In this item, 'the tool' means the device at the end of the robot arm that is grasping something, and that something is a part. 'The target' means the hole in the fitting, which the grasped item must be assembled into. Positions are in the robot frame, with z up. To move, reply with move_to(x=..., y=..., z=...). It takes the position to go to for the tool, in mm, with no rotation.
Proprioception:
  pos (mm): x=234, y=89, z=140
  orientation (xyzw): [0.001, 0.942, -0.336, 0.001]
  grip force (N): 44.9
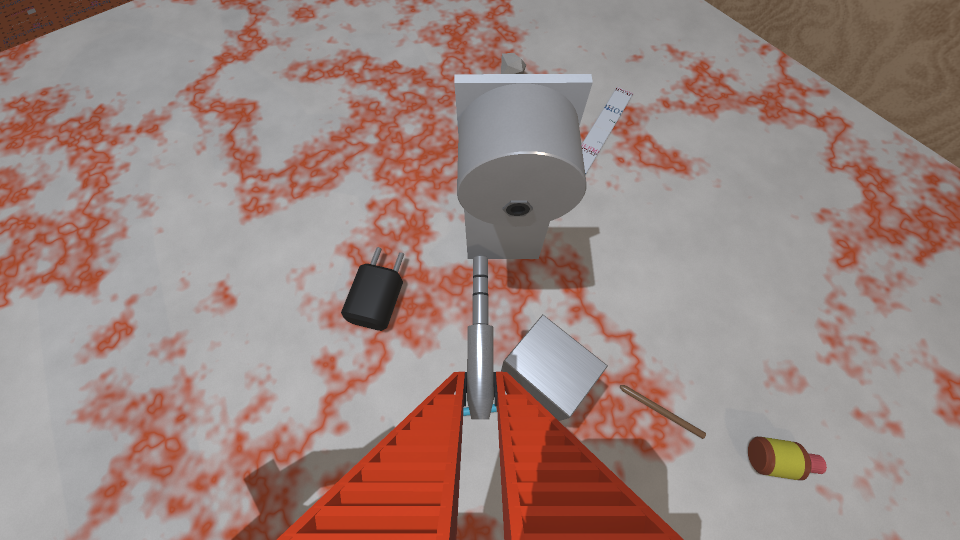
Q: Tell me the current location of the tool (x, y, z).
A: x=234, y=89, z=140
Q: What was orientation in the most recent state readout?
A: [0.001, 0.942, -0.336, 0.001]
